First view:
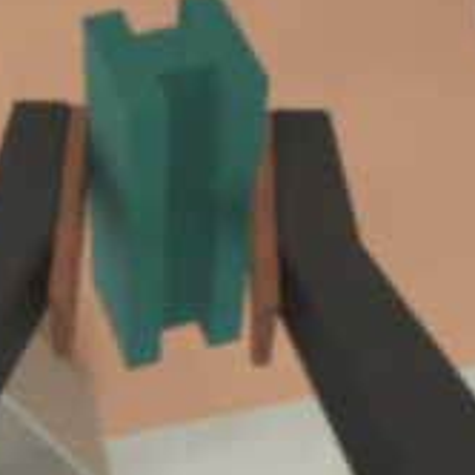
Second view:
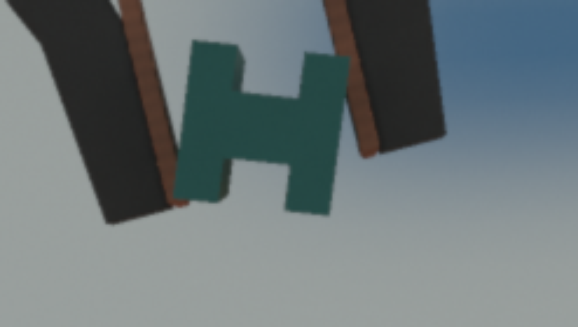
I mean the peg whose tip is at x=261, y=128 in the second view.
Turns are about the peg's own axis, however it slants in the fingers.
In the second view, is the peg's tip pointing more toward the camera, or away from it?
Toward
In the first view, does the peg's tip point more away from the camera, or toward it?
Away
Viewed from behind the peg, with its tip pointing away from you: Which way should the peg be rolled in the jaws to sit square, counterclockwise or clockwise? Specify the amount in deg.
Clockwise, 21 degrees
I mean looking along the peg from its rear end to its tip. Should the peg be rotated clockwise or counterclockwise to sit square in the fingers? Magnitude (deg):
Clockwise, 21 degrees
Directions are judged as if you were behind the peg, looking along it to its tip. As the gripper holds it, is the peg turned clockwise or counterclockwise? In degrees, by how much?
Counterclockwise, 21 degrees
